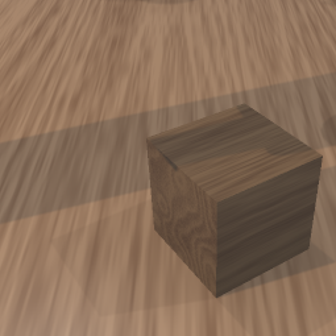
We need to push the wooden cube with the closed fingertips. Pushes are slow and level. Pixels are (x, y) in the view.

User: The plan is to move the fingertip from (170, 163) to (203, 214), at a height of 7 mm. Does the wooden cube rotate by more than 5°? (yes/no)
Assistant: yes
